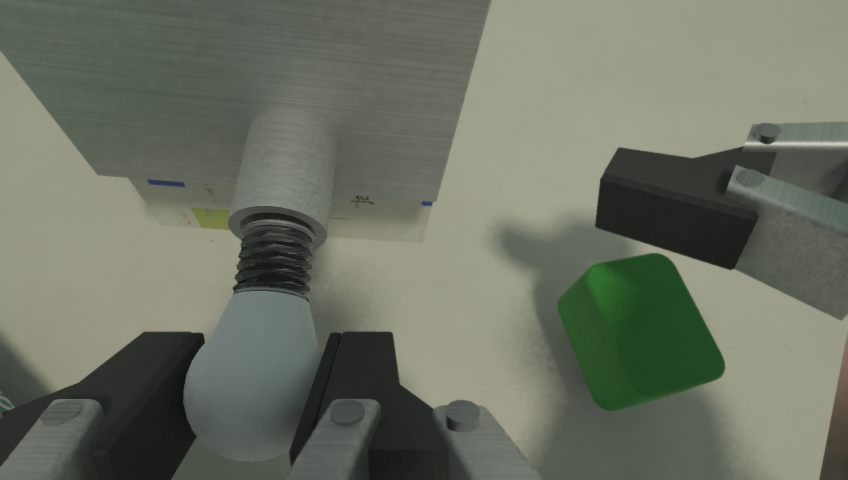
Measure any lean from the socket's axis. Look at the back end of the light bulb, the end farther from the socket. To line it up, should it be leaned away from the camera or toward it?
Toward it
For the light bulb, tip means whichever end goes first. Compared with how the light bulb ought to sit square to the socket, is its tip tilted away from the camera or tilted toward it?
Toward it
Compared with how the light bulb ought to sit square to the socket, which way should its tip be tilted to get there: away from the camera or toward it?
Away from the camera
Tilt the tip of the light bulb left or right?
Right
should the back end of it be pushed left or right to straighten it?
left
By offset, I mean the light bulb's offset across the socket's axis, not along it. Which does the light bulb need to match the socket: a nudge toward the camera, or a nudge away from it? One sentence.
It needs a nudge away from the camera.
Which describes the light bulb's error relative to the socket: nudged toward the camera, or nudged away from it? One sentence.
It's nudged toward the camera.
